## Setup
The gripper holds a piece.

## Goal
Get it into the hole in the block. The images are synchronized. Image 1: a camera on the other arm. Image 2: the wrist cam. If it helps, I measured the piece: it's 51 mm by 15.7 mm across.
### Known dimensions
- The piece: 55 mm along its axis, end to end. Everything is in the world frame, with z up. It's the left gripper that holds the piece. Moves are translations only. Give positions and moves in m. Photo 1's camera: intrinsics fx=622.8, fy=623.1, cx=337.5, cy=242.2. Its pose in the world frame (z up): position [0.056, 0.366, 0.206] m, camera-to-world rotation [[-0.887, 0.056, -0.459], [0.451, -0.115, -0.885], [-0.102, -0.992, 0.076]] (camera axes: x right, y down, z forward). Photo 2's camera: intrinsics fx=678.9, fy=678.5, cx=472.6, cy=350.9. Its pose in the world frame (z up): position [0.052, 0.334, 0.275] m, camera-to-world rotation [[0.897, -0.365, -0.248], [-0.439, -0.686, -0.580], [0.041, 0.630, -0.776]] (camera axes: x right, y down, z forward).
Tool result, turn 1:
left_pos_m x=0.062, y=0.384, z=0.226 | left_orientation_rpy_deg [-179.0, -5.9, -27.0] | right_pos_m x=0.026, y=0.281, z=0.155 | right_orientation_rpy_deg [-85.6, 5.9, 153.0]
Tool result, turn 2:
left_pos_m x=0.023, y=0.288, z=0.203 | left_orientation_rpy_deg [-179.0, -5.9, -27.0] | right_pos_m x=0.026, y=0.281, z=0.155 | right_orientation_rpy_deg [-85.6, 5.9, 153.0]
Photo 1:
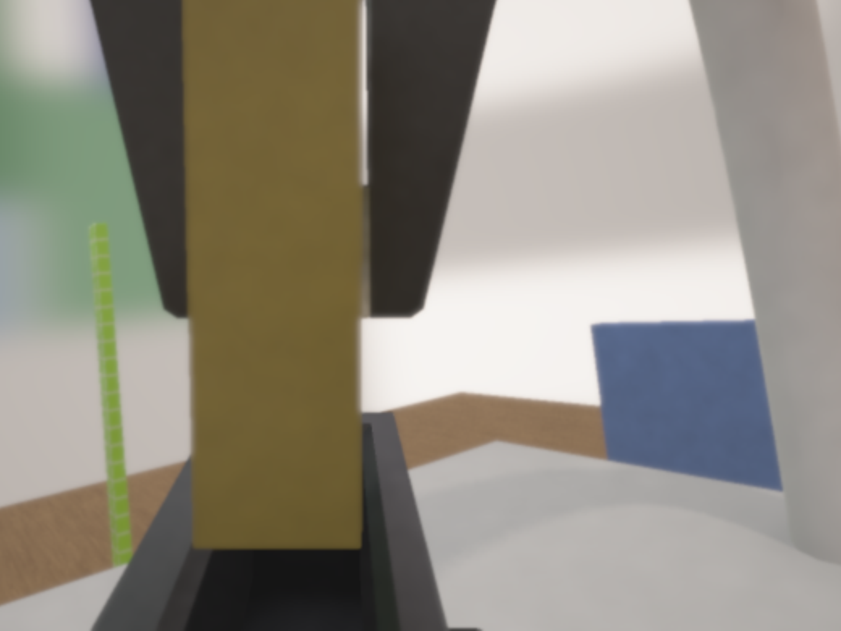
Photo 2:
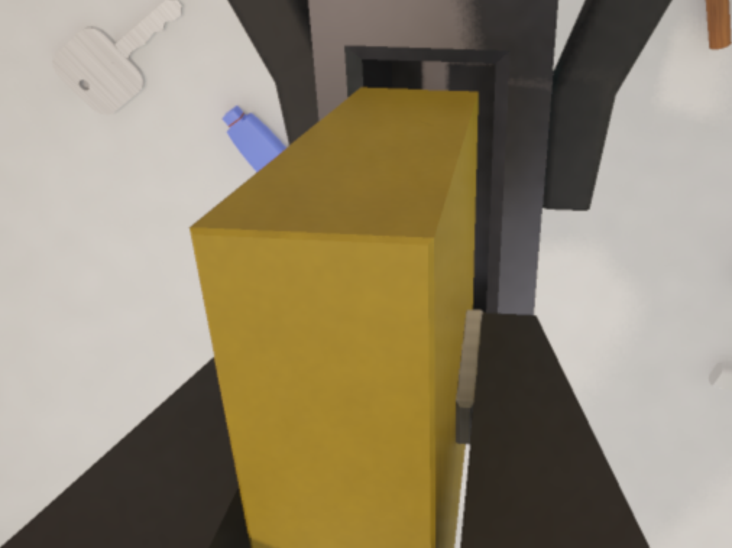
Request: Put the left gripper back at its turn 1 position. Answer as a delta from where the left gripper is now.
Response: x=0.039, y=0.096, z=0.023
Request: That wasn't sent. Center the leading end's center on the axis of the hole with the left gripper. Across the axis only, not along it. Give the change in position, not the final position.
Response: x=0.000, y=0.000, z=0.000
